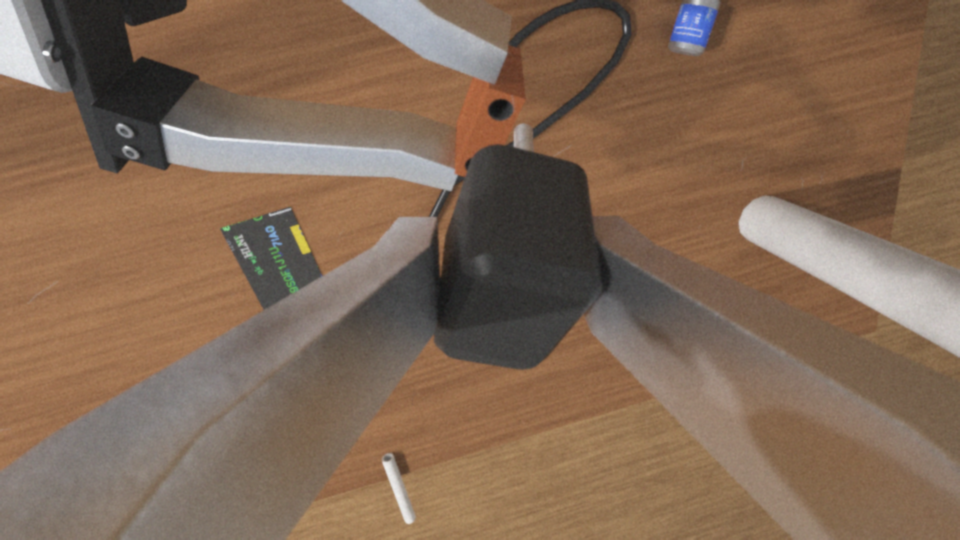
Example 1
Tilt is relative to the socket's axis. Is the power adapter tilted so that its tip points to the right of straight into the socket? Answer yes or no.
yes

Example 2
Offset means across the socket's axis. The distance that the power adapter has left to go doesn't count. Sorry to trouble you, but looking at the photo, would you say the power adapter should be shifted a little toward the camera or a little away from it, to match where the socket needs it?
toward

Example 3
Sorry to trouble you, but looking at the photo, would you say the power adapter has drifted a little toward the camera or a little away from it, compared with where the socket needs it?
away

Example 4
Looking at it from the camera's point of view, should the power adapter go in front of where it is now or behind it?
front

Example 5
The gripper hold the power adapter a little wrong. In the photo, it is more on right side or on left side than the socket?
Right side

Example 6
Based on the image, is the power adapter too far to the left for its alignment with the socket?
No

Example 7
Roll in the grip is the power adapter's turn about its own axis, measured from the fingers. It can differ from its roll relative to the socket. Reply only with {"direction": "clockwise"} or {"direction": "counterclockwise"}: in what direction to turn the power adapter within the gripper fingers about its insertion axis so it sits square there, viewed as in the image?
{"direction": "counterclockwise"}

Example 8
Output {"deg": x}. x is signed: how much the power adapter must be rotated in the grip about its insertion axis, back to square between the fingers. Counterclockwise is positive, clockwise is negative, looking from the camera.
{"deg": 15.7}

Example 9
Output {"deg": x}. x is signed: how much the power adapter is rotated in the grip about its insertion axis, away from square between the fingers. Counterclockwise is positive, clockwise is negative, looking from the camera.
{"deg": -15.7}

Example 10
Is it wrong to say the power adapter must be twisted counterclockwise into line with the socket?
Yes

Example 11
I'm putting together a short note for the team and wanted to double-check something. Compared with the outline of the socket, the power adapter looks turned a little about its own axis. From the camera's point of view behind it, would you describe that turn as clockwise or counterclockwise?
Counterclockwise

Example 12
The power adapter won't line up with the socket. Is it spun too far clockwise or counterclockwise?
It's spun 3.3° too far counterclockwise.
